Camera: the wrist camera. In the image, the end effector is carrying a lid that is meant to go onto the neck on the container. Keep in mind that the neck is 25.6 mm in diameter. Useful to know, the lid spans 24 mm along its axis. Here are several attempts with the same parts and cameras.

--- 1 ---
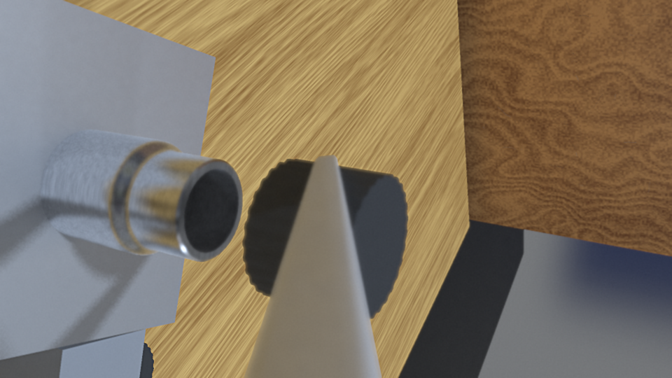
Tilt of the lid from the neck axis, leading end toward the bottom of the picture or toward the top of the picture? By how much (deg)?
0°
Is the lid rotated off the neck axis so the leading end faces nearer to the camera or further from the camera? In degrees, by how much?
0°
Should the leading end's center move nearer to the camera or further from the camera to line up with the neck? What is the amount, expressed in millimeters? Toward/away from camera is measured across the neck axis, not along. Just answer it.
Further, 0.2 mm

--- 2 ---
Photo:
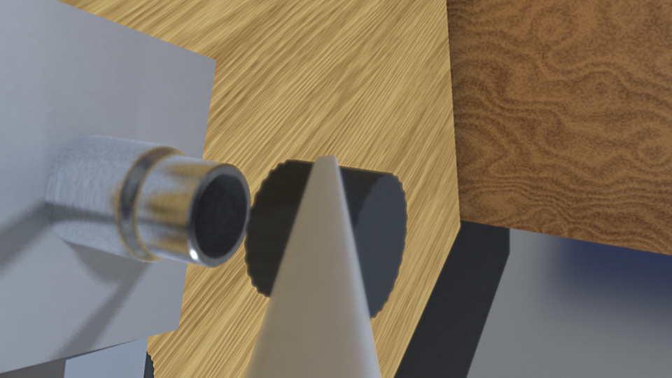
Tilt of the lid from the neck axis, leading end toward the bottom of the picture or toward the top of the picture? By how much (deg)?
0°
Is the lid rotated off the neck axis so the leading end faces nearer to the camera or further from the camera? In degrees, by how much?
0°
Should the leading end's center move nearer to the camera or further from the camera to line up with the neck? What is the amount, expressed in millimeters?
0.0 mm

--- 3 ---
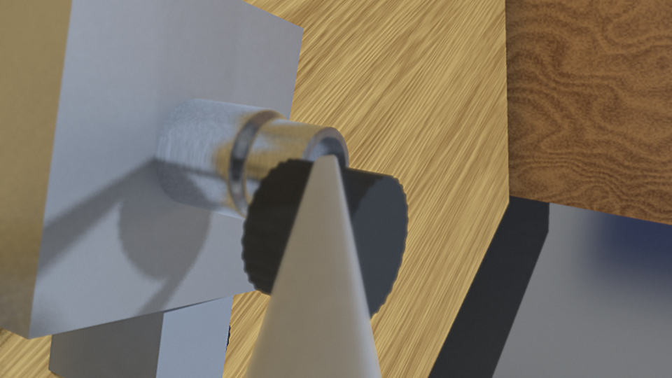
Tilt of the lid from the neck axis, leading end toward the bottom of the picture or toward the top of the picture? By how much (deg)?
0°
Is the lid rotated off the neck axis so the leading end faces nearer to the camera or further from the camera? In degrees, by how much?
0°
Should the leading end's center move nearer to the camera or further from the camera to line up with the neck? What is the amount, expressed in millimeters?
Further, 14.2 mm
